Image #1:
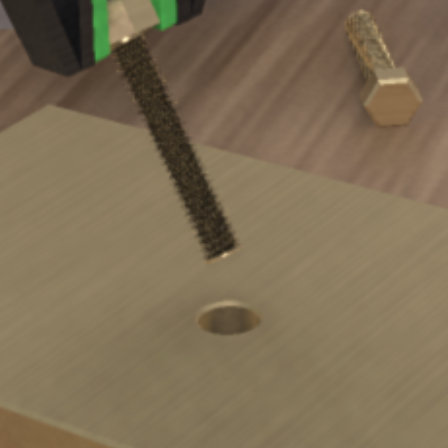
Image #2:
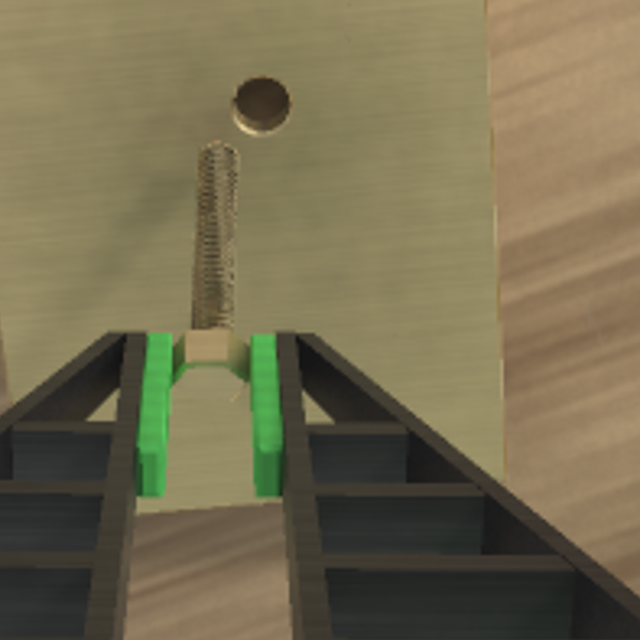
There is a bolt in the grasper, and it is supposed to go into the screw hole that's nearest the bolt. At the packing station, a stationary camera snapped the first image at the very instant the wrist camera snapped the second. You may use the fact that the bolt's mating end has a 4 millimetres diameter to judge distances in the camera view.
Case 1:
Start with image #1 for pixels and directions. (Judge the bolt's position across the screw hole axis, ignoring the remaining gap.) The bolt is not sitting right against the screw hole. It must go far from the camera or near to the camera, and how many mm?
Near to the camera, by 5.8 mm.
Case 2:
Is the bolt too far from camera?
Yes
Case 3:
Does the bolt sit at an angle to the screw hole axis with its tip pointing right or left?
right
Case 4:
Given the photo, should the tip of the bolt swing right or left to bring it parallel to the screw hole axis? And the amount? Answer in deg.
left, 23°
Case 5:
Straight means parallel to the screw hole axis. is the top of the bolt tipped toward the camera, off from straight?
no
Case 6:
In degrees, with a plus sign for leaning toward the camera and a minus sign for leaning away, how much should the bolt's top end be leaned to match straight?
+24°
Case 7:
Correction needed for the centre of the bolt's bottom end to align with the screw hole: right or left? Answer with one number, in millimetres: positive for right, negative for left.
0.1
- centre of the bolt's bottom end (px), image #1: [224, 255]
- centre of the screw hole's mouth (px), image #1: [228, 317]
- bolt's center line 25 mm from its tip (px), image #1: [110, 7]
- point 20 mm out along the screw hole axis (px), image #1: [221, 115]
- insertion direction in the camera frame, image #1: [0.06, 0.86, 0.50]
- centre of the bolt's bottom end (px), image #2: [218, 154]
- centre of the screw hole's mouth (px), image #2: [261, 105]
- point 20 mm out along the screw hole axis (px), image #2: [268, 172]
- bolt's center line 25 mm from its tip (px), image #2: [209, 380]
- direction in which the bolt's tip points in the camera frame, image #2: [0.02, -0.78, 0.63]
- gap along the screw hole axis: 3.3 mm
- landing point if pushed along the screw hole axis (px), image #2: [218, 144]
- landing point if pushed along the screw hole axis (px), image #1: [226, 286]
